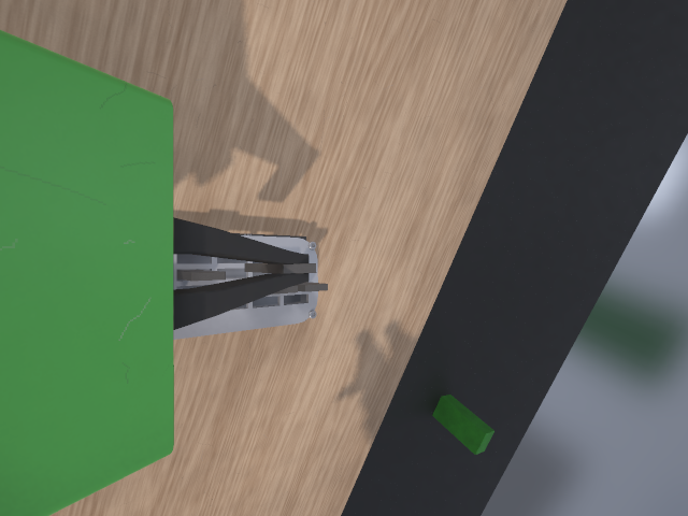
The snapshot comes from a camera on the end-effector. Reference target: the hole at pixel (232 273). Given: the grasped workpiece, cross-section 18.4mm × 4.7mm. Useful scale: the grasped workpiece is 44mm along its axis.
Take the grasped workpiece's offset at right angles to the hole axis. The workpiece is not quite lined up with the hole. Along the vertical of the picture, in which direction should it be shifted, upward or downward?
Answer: Downward
